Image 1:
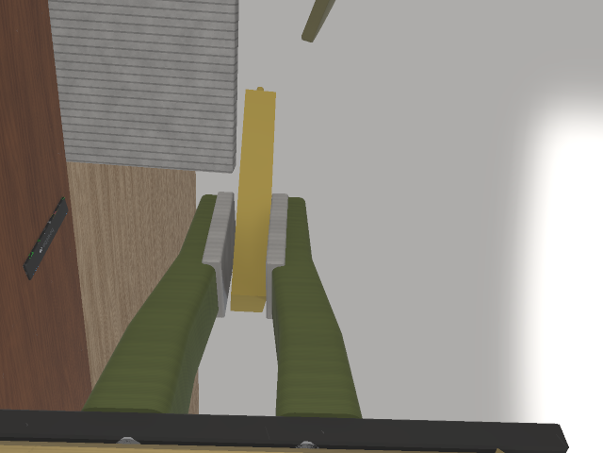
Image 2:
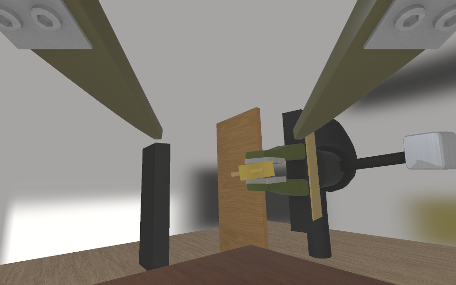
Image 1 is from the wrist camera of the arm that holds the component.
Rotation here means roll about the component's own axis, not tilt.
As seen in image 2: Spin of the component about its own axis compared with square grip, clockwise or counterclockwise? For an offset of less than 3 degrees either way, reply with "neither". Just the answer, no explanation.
counterclockwise
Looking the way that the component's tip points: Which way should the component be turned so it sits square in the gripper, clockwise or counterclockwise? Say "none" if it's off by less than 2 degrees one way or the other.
counterclockwise
